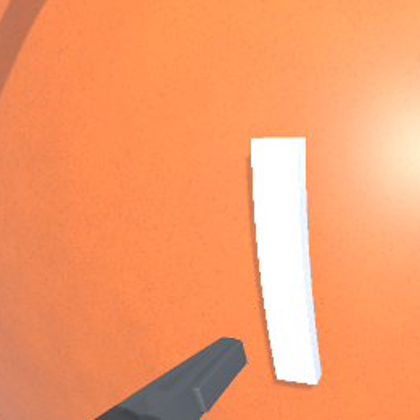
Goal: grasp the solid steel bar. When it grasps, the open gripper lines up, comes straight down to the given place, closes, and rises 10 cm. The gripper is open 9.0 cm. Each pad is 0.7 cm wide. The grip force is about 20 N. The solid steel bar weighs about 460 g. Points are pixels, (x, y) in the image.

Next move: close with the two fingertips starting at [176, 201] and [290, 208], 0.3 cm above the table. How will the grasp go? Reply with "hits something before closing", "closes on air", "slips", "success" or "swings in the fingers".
hits something before closing
